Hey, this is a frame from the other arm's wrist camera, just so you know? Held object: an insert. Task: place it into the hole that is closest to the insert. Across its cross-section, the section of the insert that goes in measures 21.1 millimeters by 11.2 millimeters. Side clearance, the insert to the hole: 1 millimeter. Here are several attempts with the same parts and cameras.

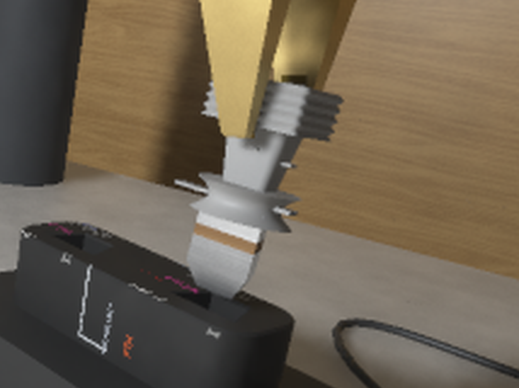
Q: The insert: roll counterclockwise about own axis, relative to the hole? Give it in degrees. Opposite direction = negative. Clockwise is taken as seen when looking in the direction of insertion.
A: 5
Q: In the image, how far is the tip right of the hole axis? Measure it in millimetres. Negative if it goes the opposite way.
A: 0.3
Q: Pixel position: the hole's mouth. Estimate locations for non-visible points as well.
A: (216, 302)

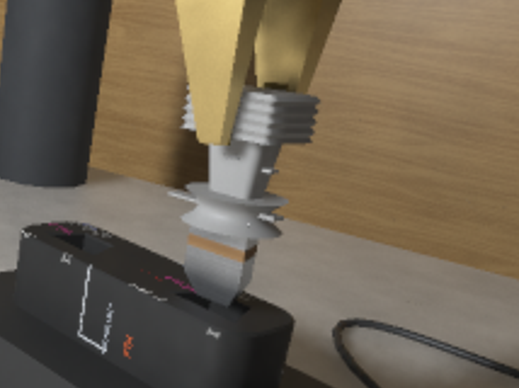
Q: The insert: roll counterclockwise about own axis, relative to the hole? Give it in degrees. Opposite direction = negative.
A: 0
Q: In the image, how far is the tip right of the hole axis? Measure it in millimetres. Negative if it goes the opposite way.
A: 0.5
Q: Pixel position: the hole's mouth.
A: (216, 302)

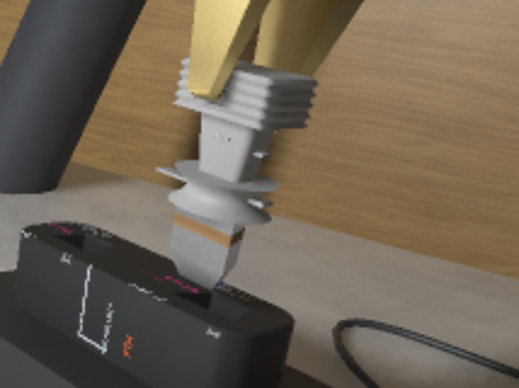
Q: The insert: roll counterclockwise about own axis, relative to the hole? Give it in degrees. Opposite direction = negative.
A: 0
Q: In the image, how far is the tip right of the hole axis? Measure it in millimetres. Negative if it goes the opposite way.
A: -5.2
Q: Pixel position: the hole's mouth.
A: (216, 302)

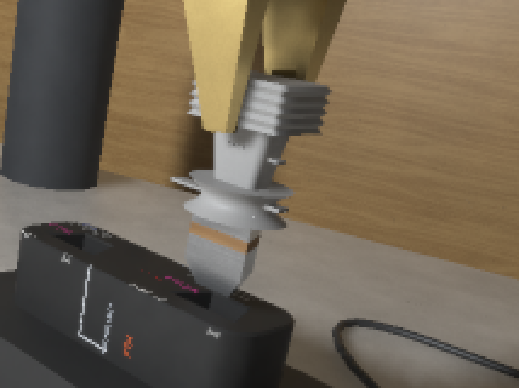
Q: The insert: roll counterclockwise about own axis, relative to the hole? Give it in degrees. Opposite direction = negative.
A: 0
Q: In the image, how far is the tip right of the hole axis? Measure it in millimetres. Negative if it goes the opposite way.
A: 0.0
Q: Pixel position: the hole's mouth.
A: (216, 302)

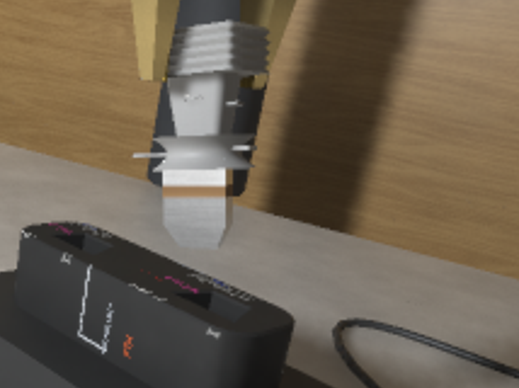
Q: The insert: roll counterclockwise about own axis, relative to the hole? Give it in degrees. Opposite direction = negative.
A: 8
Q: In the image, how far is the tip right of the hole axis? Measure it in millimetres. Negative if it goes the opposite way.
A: -6.7
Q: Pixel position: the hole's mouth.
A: (216, 302)

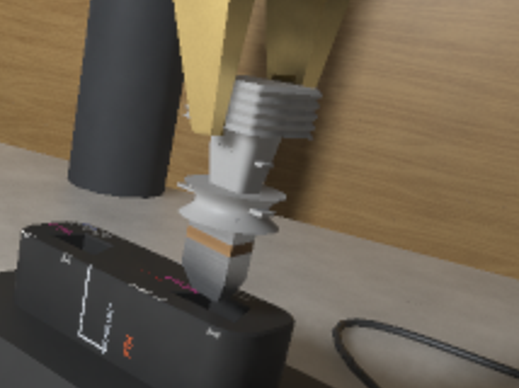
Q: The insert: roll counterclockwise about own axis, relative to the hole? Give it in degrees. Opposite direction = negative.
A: -14
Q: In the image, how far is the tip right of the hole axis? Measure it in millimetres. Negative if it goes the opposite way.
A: -1.3
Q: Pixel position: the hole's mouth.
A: (216, 302)

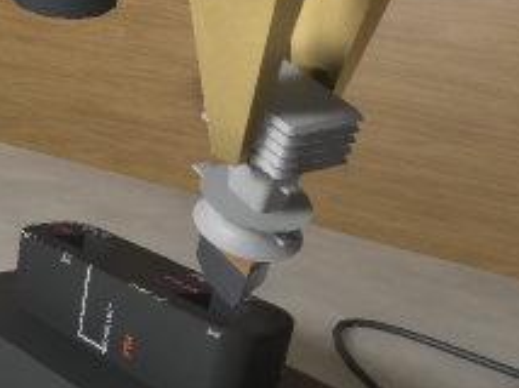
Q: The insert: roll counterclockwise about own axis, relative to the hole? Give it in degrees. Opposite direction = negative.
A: -11
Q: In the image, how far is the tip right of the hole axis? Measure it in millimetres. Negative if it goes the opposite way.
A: 2.7
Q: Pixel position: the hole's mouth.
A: (216, 302)

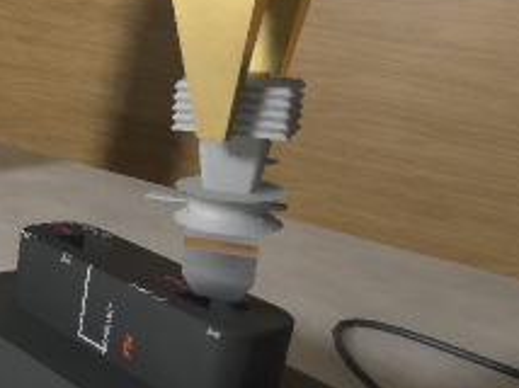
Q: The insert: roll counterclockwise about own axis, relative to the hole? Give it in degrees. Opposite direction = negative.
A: 26
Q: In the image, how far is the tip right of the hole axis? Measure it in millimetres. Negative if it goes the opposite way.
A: 0.5
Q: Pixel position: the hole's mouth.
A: (216, 302)
